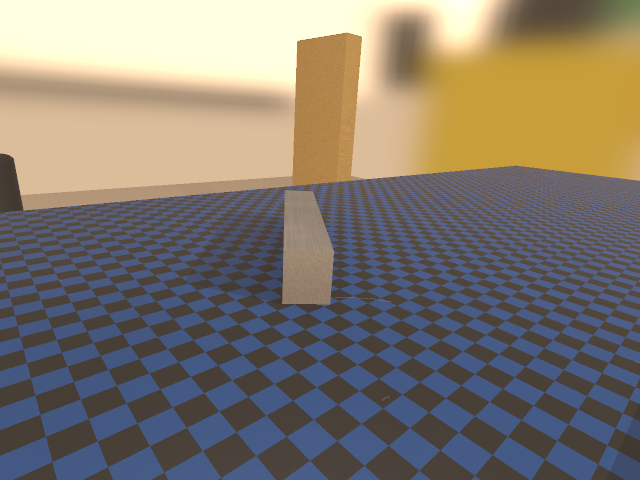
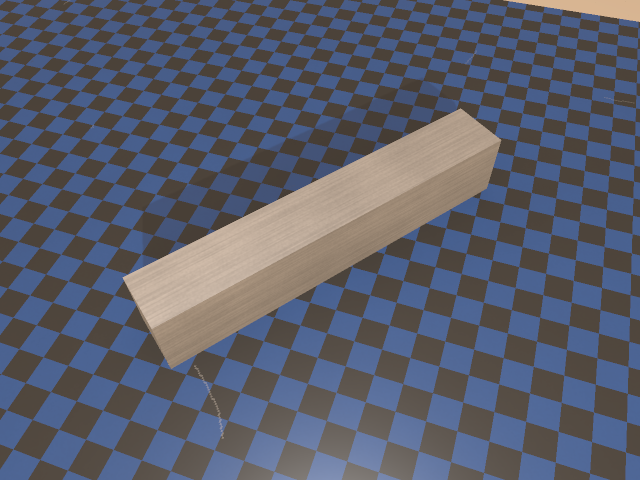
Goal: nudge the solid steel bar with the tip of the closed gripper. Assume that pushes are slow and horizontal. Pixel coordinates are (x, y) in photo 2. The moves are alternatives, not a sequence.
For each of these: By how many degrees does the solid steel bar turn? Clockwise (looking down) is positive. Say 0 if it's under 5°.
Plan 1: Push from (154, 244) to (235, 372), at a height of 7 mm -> -34
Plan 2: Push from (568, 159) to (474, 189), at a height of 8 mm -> 0
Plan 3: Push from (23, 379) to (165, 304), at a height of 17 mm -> 0
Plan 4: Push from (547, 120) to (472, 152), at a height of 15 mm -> 0
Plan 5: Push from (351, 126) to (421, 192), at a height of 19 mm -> 26
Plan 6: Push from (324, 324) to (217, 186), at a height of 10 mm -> 50
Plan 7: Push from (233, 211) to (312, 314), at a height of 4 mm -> -37
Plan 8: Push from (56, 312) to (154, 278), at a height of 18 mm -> 0
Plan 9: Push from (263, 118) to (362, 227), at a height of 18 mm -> 29
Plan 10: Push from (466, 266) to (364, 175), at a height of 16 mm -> -29
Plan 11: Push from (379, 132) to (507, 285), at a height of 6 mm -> 51
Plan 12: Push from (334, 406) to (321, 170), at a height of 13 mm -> 33
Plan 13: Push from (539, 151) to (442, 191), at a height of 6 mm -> 0
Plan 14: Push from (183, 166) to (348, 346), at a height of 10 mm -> -50
